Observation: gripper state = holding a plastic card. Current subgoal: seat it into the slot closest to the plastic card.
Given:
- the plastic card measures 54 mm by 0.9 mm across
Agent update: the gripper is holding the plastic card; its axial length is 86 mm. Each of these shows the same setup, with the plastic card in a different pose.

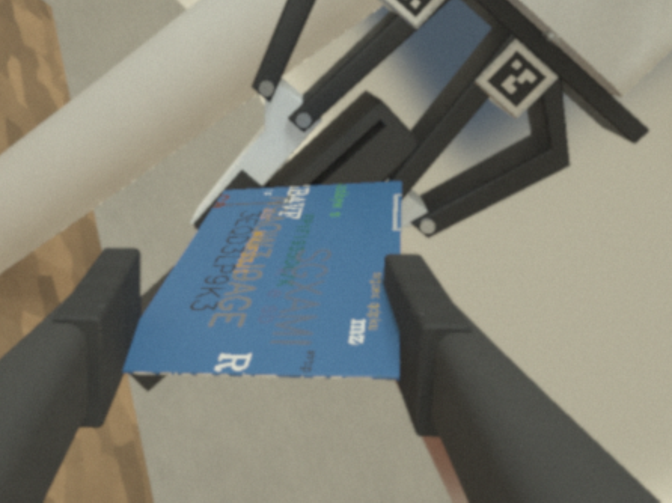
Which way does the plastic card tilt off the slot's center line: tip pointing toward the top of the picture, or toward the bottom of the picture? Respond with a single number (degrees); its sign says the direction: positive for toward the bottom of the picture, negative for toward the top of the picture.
-9

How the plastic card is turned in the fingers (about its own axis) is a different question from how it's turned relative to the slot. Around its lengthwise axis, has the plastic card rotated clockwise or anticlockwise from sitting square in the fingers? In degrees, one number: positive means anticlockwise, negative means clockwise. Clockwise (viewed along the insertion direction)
+9

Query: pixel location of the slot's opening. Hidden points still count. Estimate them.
[316, 183]

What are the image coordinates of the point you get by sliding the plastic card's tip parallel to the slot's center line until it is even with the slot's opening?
[308, 181]

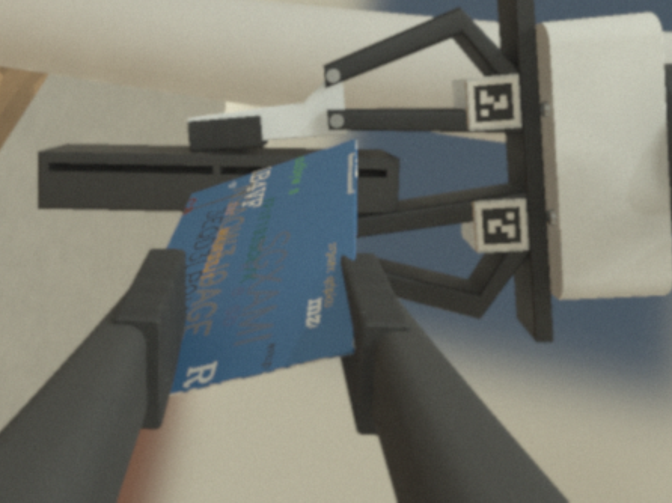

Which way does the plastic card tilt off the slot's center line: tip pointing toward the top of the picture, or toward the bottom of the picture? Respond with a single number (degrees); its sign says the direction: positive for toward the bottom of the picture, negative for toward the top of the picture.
-20

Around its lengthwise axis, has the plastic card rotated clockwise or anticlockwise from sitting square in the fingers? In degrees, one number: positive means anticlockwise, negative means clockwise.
+25

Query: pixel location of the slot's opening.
[303, 171]

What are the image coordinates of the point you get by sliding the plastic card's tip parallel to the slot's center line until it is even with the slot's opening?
[270, 159]

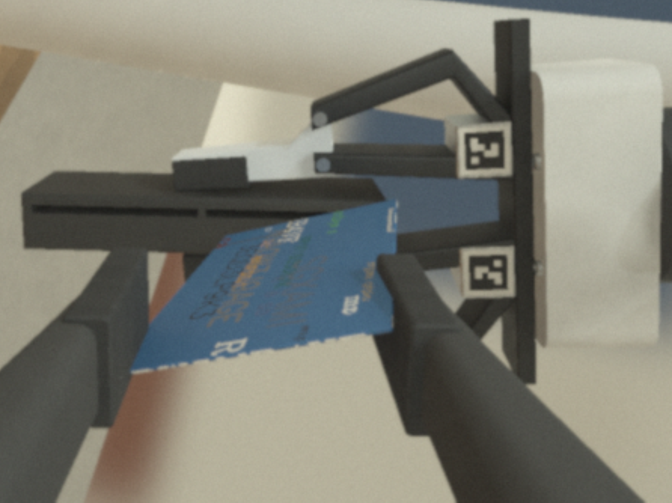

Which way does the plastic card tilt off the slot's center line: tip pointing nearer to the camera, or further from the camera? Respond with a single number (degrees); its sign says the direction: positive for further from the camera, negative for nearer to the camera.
+2

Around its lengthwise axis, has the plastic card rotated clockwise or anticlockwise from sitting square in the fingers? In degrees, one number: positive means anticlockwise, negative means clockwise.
+17

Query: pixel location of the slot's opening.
[289, 215]

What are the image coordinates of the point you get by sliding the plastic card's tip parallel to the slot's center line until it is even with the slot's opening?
[305, 204]

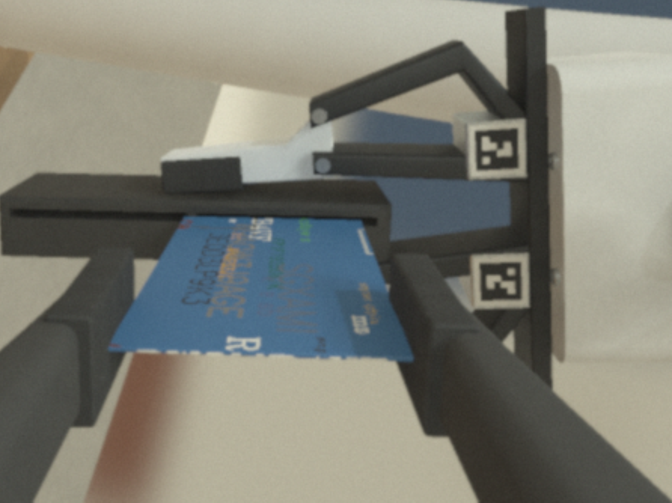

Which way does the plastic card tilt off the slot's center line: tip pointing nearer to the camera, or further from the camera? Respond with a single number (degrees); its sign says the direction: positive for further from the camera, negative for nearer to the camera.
+1

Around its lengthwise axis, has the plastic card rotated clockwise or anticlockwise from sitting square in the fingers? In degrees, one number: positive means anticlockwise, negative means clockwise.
0

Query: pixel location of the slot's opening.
[286, 219]

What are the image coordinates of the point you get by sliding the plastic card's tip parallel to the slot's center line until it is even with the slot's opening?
[272, 218]

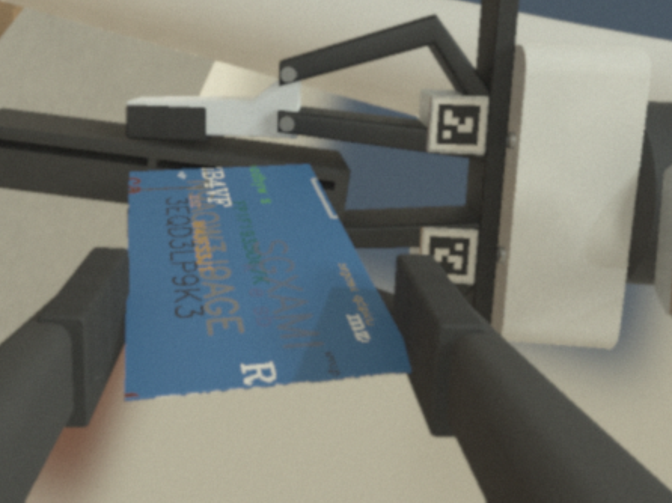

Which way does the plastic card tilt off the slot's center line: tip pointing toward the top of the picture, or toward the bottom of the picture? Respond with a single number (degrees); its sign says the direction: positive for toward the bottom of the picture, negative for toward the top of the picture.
-15

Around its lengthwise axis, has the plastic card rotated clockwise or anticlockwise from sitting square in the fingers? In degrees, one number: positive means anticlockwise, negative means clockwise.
-1

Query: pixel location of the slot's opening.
[245, 174]

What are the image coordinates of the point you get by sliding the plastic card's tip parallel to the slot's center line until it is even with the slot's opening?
[222, 164]
